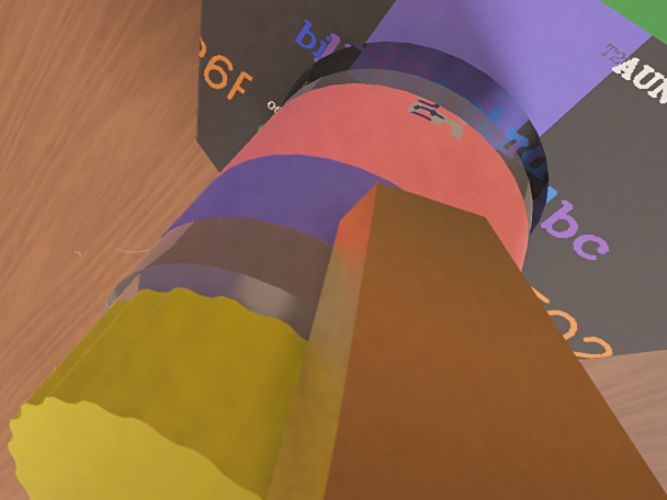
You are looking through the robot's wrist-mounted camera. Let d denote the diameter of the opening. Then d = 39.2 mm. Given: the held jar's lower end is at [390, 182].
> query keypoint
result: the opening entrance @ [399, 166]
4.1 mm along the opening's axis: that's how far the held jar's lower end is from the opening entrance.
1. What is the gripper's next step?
It's lined up and straight, so slide it straight in.
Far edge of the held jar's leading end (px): [350, 254]
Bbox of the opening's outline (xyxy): [278, 41, 548, 274]
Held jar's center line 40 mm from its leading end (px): [268, 406]
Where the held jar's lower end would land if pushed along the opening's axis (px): [398, 166]
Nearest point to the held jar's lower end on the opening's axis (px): [390, 181]
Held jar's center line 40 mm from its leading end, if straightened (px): [268, 406]
